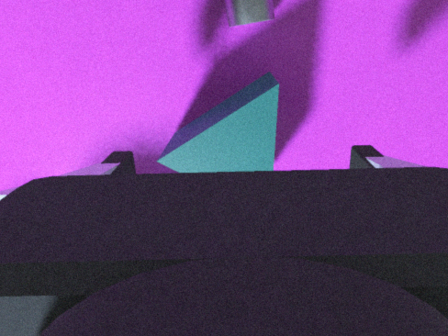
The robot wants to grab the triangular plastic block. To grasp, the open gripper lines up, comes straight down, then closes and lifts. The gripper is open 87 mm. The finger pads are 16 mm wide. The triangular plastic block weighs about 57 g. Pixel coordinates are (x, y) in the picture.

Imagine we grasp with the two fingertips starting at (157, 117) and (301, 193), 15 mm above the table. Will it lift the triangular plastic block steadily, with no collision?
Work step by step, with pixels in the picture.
Way in: clear.
The fingers overlap it by 25 mm from their tips.
Width at the pads: 57 mm
Once gripped, the pads press on it about 5° from head-on.
Weight: about 57 g
Center of mass: (235, 141), 11 mm horizontally from the middle of where it's gripped
The pads can hold that.
Answer: Yes
